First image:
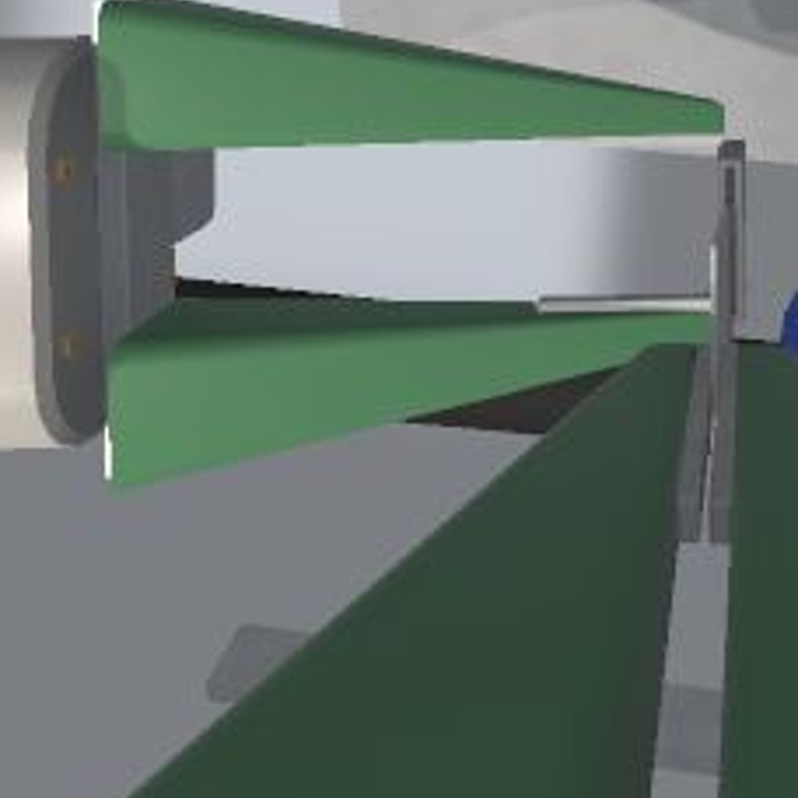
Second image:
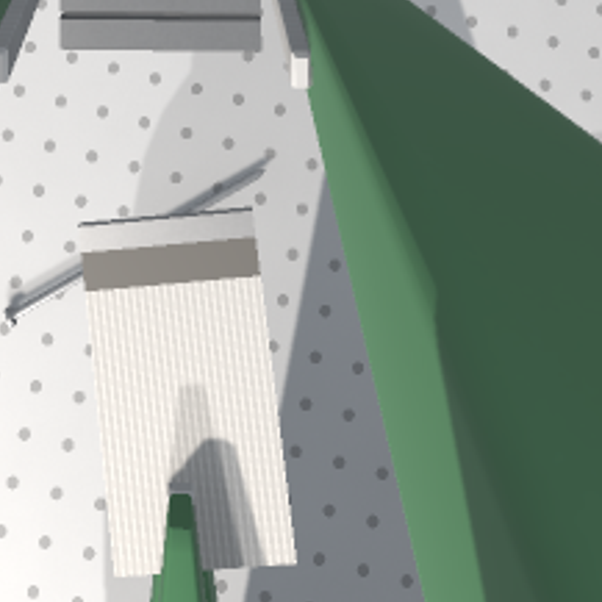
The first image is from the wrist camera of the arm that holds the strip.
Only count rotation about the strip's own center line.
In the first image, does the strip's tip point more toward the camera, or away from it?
Away
